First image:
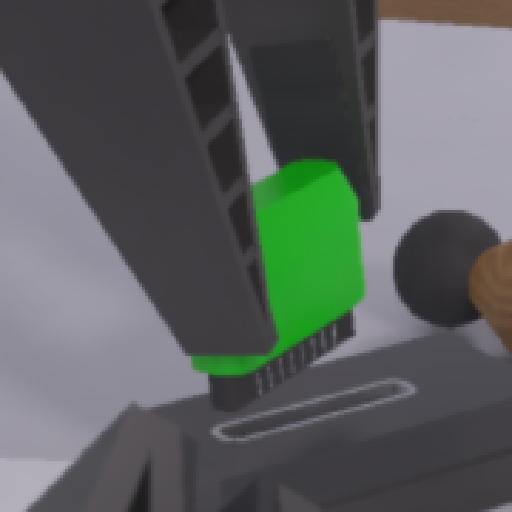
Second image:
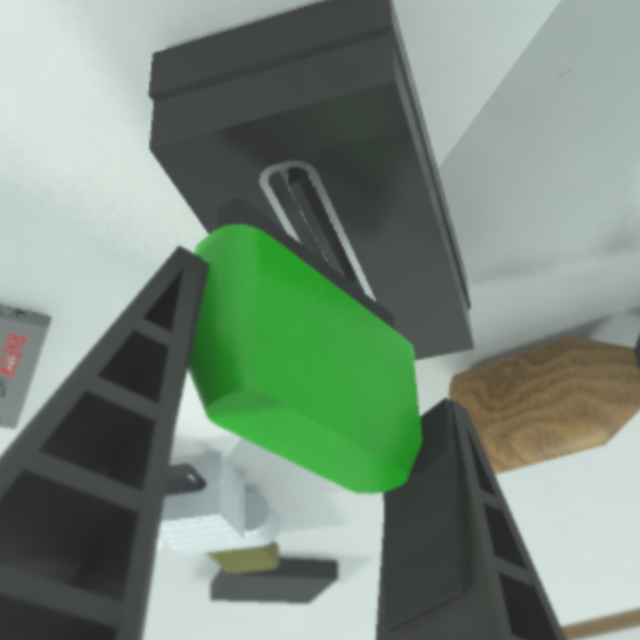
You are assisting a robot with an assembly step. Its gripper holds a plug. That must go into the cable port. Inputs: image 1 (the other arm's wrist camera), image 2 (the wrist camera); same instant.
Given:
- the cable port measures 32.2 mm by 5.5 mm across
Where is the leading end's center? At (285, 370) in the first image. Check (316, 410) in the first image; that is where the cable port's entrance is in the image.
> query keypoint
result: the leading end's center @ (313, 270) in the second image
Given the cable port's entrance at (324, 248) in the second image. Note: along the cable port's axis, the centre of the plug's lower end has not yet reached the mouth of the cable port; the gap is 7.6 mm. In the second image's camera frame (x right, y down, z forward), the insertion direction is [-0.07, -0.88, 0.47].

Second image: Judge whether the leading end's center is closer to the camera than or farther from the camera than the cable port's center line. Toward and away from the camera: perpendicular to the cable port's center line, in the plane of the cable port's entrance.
Closer
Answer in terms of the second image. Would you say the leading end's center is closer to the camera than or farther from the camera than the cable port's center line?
Closer
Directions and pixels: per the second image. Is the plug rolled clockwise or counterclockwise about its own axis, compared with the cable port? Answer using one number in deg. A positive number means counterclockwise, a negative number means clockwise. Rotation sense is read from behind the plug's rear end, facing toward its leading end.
+23
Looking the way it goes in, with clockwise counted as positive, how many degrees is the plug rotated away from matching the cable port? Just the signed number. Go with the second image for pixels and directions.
-23
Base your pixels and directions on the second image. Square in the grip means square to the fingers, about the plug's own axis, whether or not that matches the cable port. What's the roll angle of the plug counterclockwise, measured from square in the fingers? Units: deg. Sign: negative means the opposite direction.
-12
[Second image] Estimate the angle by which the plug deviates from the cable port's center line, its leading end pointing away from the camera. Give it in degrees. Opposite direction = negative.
+3
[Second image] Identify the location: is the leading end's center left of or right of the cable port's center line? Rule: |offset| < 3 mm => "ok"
ok
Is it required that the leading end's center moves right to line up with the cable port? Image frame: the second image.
Yes
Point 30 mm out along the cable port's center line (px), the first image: (306, 216)
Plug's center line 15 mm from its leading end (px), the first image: (274, 274)
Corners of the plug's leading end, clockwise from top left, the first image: (207, 409), (333, 329), (359, 334), (234, 414)
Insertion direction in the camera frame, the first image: [0.05, 0.87, 0.49]
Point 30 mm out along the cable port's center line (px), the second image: (333, 435)
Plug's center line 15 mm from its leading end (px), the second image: (314, 362)
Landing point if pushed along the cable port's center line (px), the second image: (311, 226)
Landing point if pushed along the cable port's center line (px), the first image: (288, 418)
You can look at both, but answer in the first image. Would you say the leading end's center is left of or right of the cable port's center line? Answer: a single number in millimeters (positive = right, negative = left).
-4.2
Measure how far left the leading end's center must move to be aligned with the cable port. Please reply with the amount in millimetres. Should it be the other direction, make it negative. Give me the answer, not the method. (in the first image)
-4.2
